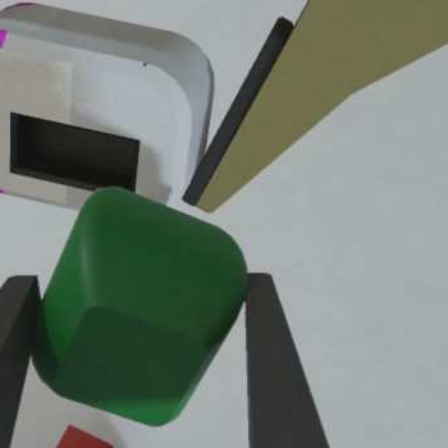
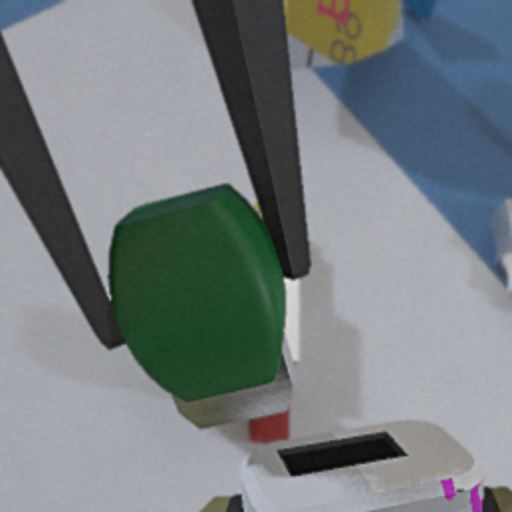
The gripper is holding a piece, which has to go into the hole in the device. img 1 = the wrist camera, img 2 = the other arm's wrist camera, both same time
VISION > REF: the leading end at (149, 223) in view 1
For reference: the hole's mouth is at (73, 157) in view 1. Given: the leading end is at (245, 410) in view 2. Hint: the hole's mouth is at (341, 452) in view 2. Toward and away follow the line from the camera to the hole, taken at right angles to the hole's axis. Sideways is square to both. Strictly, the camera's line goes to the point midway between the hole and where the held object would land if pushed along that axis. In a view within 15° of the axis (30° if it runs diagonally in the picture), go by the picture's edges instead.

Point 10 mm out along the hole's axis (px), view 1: (45, 188)
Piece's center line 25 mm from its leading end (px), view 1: (132, 345)
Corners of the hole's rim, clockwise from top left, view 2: (281, 451), (383, 433), (402, 454), (294, 474)
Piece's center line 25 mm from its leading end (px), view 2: (185, 234)
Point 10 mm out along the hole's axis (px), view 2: (339, 390)
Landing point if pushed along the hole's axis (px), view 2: (251, 459)
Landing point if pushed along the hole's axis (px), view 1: (165, 196)
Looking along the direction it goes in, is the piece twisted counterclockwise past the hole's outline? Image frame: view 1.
No.
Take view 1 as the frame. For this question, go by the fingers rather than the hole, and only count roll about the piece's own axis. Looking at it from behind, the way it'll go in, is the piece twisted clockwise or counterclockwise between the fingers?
clockwise
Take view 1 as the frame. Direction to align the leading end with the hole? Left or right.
Left
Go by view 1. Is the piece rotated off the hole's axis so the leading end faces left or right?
Left
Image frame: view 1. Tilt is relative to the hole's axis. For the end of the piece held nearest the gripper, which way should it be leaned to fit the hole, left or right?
left
